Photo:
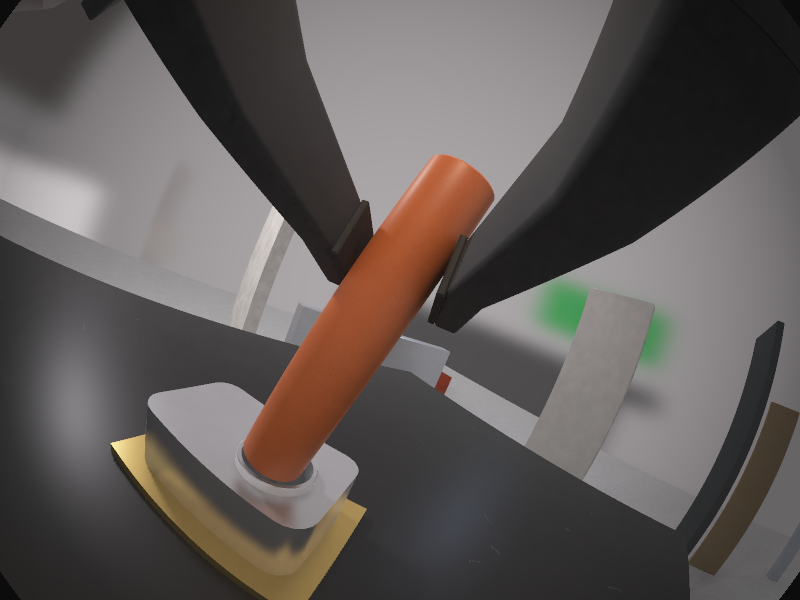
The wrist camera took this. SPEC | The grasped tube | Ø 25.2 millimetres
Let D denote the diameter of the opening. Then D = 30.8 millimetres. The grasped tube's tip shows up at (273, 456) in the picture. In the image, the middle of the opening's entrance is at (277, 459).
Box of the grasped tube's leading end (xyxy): [243, 432, 301, 481]
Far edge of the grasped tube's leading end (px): (279, 438)
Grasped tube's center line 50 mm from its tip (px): (338, 357)
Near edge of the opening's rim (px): (271, 482)
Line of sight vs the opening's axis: 53°
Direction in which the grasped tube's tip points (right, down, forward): [-0.57, 0.82, 0.04]
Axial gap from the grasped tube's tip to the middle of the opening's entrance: 4.8 mm
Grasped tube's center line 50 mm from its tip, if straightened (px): (312, 340)
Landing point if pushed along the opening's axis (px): (270, 464)
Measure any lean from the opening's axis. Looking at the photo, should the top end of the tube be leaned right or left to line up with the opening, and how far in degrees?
Left, 12°
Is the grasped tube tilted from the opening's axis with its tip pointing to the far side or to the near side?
Far side
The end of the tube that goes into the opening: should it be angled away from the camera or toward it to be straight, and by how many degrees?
Toward the camera, 5°
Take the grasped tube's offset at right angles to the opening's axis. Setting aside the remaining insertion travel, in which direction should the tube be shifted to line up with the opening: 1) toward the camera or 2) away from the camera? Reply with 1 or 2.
2
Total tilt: 13°
